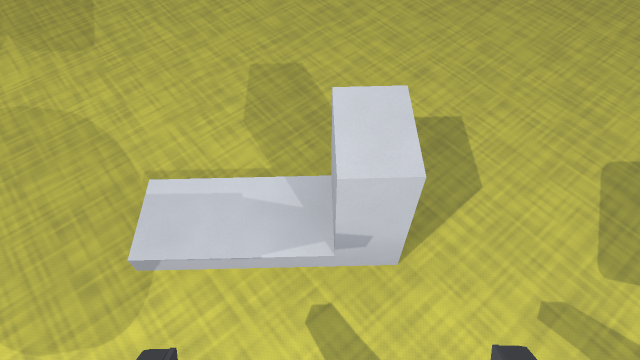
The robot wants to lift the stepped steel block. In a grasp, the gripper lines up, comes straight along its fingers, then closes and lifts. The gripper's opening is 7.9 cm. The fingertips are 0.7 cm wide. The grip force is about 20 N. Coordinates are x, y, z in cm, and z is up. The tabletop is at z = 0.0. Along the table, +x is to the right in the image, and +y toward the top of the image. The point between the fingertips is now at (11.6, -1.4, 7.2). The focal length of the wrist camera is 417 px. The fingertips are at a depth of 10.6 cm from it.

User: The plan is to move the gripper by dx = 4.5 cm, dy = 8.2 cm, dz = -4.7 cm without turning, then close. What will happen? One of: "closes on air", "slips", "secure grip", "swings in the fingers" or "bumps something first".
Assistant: bumps something first

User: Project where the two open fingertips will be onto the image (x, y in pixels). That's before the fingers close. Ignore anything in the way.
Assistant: (340, 190) and (513, 188)

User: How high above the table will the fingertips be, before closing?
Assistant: 2.5 cm

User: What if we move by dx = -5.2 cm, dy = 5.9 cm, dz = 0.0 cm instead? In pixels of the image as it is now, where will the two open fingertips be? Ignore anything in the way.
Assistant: (57, 173) and (292, 170)
